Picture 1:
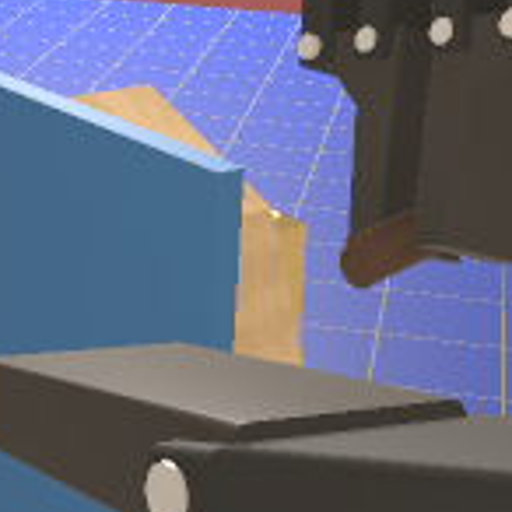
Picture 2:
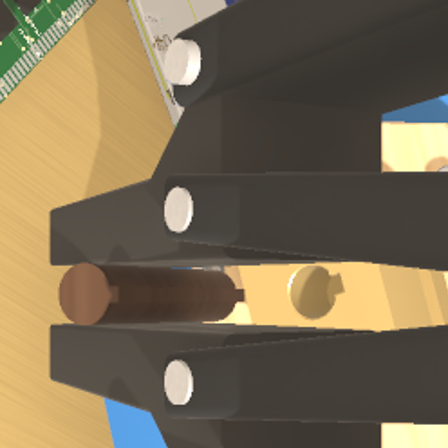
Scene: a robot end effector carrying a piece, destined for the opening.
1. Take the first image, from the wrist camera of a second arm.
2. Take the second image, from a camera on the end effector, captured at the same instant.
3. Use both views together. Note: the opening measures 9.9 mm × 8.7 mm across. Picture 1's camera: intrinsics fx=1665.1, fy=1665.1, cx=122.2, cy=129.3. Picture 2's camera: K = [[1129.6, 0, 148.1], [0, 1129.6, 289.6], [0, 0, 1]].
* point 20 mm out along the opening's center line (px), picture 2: [241, 291]

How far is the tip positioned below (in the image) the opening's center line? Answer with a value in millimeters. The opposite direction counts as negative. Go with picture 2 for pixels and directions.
1
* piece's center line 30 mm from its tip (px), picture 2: [101, 294]

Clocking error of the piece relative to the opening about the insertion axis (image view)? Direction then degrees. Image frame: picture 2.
CW 16.3 deg
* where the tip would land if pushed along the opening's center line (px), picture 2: [297, 295]
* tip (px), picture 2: [214, 295]

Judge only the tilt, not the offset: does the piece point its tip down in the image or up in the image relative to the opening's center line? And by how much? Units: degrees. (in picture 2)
down, 0.6 degrees
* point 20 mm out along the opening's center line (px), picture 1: [342, 256]
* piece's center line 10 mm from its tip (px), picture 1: [396, 248]
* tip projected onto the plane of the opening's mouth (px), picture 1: [251, 295]
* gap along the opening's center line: 23 mm
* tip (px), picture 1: [355, 267]

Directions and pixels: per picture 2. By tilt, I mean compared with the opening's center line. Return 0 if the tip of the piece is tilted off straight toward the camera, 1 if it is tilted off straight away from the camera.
1
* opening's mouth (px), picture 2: [311, 291]

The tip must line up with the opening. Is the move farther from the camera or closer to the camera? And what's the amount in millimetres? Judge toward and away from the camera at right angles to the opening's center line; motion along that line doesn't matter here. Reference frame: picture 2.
closer, 3 mm

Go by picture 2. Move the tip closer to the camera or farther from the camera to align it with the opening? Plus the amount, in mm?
closer, 3 mm
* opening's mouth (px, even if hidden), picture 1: [251, 279]

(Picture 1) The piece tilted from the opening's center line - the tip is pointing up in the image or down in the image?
down

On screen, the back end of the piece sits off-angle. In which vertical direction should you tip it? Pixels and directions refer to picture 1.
Down
